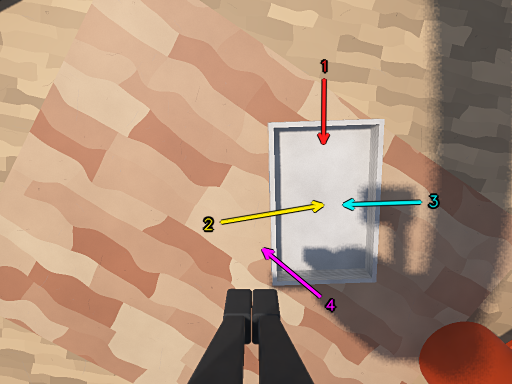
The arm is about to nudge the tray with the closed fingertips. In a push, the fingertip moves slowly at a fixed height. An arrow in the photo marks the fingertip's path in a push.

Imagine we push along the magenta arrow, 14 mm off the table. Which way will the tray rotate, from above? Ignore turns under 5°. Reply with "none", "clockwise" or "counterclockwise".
clockwise
